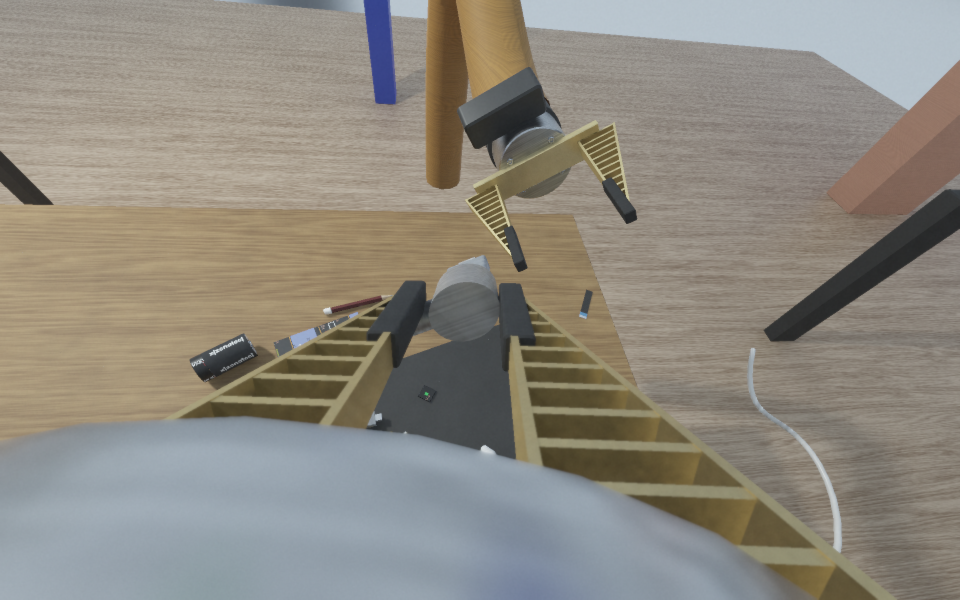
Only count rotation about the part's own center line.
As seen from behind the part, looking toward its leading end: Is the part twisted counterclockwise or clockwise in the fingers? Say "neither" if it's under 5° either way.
Counterclockwise

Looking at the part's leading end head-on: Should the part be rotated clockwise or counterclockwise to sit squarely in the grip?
Counterclockwise
